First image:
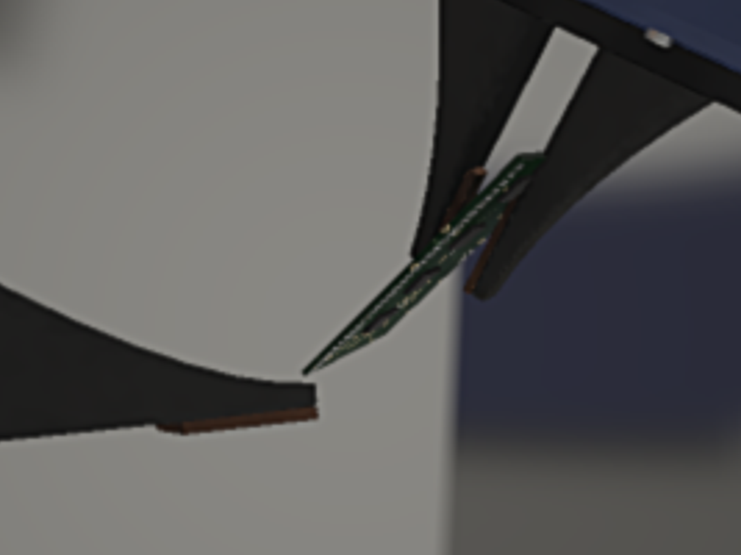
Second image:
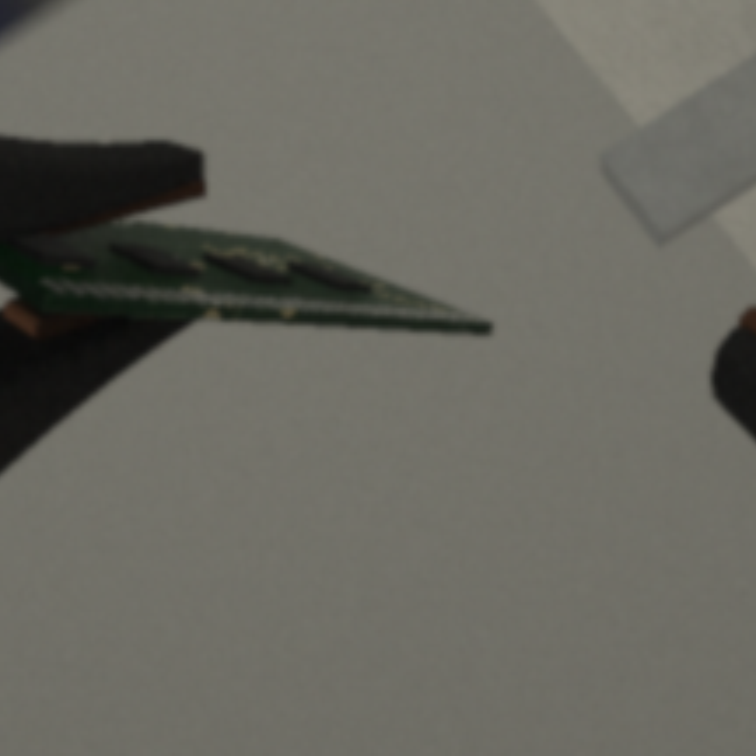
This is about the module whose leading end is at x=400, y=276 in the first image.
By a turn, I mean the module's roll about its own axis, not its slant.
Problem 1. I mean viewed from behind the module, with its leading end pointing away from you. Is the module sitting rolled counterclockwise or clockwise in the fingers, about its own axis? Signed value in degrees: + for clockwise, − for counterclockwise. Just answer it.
-19
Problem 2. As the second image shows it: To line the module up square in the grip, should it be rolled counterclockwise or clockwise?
counterclockwise
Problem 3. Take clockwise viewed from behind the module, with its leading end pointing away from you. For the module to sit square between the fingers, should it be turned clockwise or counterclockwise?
clockwise
